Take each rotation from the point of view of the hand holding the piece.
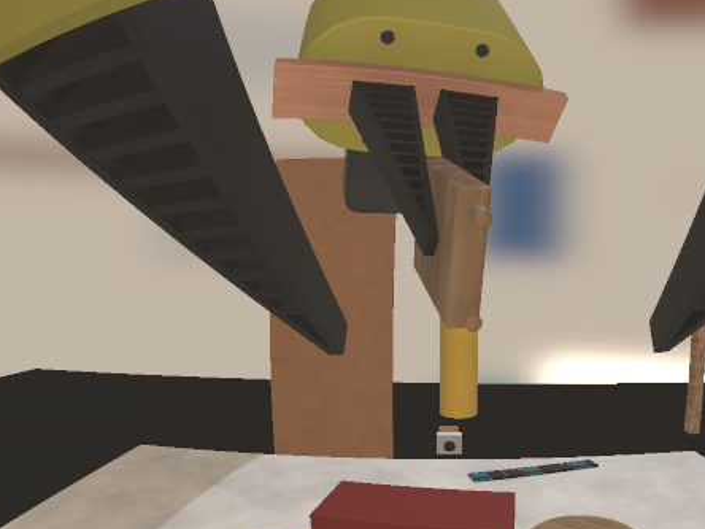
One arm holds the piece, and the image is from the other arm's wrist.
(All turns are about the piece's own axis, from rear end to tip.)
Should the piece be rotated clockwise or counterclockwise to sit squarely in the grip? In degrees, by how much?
Counterclockwise, 4°

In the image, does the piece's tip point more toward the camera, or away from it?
Toward

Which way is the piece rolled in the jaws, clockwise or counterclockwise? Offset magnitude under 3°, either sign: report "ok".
Clockwise
